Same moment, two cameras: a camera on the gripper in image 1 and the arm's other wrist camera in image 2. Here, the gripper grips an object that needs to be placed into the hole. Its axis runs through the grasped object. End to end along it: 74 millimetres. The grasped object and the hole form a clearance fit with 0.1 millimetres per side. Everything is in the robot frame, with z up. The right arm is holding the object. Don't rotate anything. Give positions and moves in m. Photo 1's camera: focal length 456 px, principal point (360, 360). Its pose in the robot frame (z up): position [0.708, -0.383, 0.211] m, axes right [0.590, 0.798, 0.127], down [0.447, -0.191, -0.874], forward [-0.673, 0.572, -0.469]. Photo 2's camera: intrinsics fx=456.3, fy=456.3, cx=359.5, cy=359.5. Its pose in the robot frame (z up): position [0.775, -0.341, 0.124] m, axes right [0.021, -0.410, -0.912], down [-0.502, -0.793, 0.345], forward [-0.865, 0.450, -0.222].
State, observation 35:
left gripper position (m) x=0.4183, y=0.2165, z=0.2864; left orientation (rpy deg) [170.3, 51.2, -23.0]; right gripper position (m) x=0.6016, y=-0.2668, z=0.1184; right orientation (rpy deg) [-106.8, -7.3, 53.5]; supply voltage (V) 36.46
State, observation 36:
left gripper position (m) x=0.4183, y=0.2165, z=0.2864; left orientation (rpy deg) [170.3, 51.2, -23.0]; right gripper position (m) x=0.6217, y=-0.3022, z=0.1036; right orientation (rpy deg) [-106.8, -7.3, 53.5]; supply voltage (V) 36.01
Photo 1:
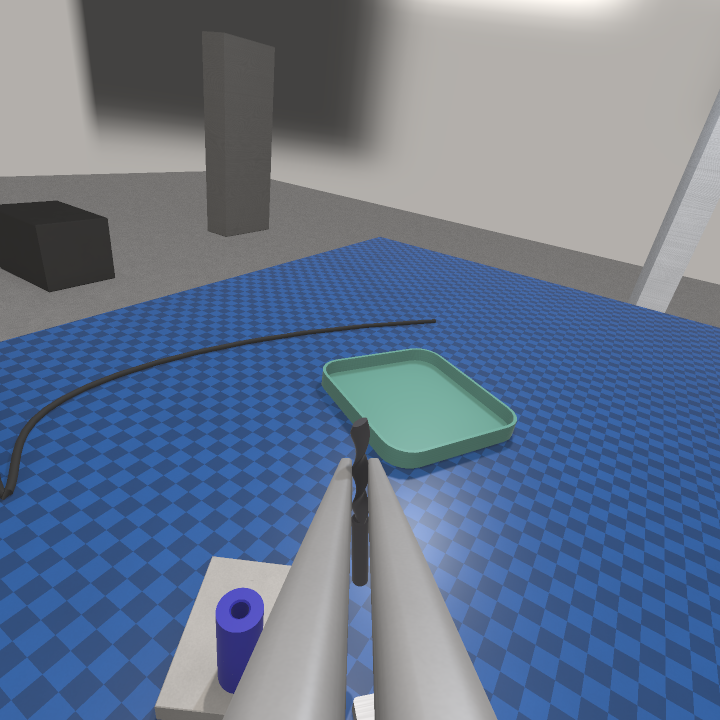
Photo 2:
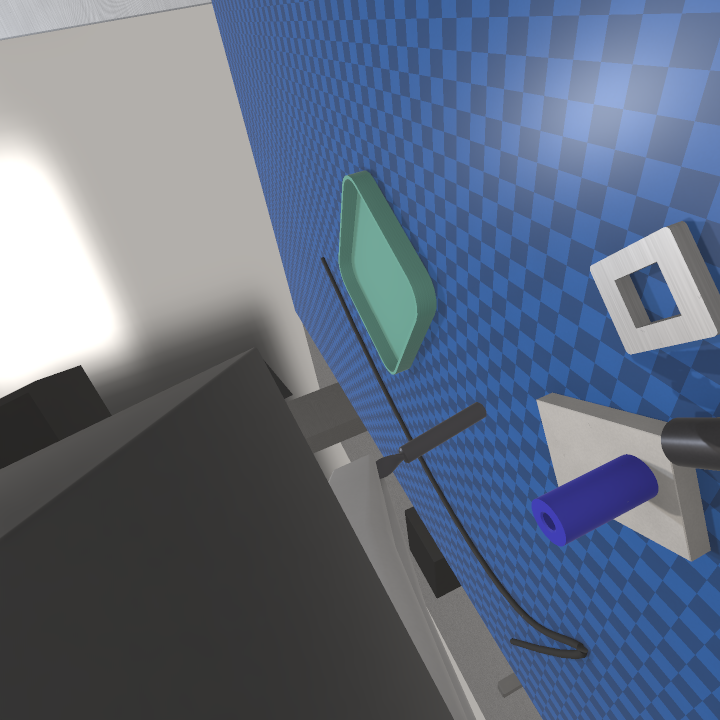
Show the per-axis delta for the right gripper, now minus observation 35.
x=0.0201, y=-0.0354, z=-0.0148
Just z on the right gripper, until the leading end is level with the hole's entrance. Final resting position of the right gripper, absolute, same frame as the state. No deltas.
x=0.6217, y=-0.3022, z=0.0978
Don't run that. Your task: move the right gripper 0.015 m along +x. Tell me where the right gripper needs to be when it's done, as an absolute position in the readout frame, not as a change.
x=0.6367, y=-0.3022, z=0.1036
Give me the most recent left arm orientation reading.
[170.3, 51.2, -23.0]
